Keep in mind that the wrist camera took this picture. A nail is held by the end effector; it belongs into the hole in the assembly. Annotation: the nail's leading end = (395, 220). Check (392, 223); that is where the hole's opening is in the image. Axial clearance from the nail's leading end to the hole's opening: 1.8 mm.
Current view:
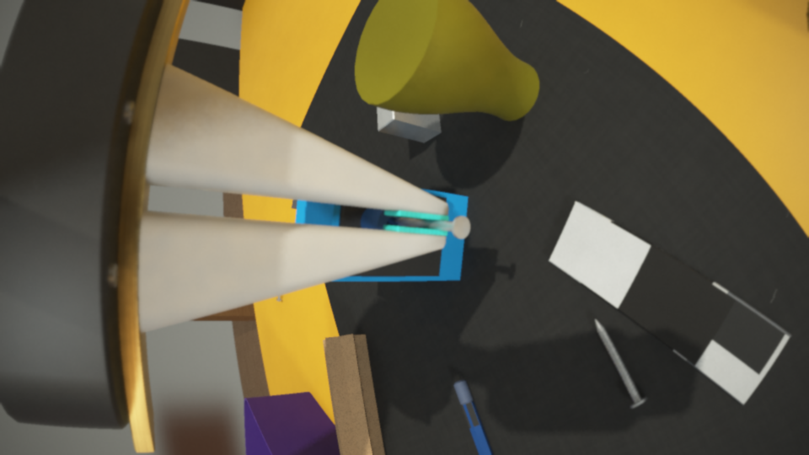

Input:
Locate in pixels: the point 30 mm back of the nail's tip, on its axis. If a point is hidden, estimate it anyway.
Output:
(444, 225)
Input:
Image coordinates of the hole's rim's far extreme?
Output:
(398, 224)
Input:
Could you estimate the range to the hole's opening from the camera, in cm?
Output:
15.6 cm
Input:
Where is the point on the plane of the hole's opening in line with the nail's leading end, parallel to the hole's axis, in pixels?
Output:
(392, 220)
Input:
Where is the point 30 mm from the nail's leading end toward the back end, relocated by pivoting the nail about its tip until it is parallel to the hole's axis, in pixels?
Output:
(444, 225)
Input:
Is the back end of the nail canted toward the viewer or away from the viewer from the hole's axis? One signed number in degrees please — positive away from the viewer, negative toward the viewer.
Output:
0
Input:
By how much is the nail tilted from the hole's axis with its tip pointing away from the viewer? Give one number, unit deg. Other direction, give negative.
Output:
0
